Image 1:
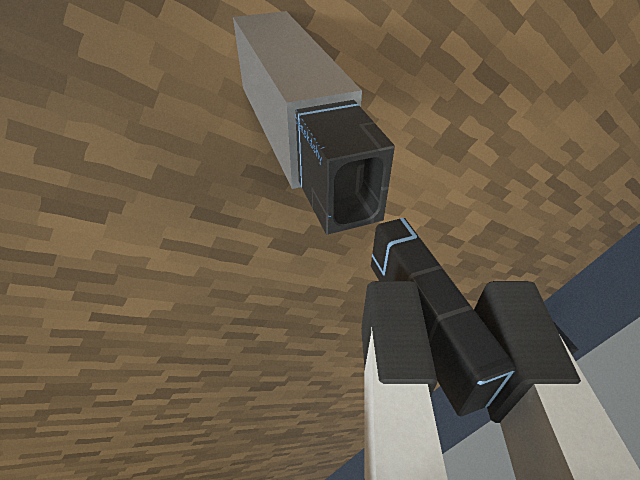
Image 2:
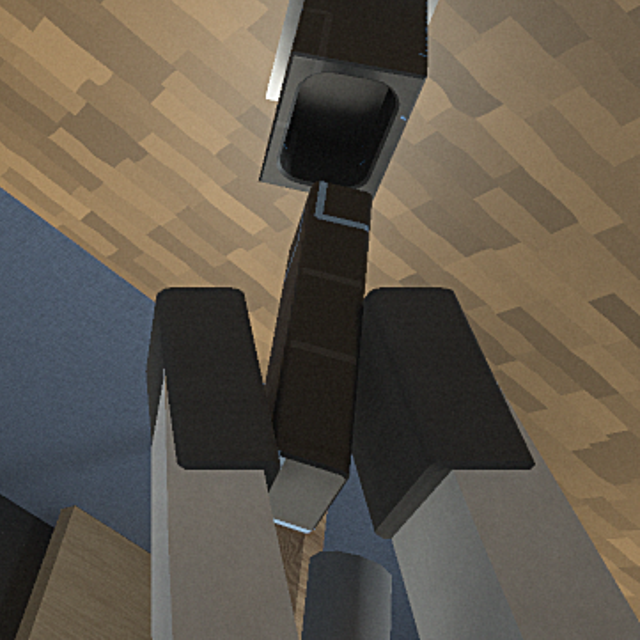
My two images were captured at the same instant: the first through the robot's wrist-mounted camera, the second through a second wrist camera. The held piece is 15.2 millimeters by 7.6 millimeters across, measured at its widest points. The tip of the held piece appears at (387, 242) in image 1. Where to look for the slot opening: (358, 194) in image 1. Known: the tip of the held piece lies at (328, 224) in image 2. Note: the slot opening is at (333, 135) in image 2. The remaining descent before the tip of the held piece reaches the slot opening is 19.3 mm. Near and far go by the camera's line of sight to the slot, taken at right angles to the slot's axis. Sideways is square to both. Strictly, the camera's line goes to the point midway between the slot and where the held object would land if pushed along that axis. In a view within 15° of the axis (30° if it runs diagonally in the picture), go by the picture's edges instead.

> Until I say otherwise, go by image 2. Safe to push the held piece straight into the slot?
Yes. It's lined up and straight, so slide it straight in.
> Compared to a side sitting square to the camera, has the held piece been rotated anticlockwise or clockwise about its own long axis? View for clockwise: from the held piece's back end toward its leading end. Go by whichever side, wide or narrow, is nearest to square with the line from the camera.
Clockwise
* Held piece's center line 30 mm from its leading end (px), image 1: (457, 350)
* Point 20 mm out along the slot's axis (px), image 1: (392, 243)
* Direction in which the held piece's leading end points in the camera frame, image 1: [-0.33, -0.67, 0.66]
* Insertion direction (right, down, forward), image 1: [-0.33, -0.67, 0.66]
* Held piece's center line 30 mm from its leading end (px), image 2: (302, 417)
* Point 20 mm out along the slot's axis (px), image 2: (320, 226)
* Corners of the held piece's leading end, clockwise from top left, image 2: (313, 177), (375, 191), (342, 267), (287, 253)
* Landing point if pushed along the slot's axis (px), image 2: (340, 137)
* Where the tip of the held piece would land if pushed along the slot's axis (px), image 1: (355, 194)
